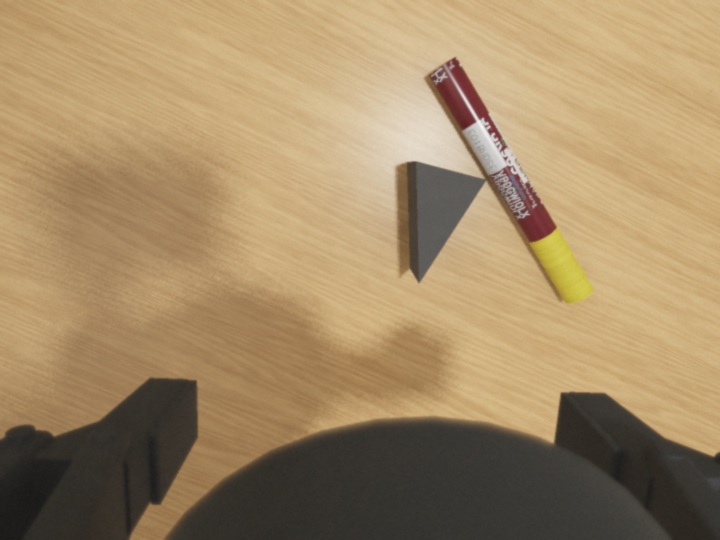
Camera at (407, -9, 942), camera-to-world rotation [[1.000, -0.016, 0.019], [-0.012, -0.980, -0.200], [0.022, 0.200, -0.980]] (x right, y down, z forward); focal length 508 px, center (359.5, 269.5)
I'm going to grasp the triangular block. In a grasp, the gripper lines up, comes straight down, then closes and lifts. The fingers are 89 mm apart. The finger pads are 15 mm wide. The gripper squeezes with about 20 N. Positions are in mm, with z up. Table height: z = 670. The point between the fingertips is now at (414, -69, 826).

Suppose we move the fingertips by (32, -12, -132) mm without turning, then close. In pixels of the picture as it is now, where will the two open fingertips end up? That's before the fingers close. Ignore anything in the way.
(338, 306) and (512, 313)

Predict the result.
The fingers miss it, and close on air.

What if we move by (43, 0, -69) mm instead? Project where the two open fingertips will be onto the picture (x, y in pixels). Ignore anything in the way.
(364, 320) and (594, 329)

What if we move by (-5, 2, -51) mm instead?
(225, 333) and (482, 342)
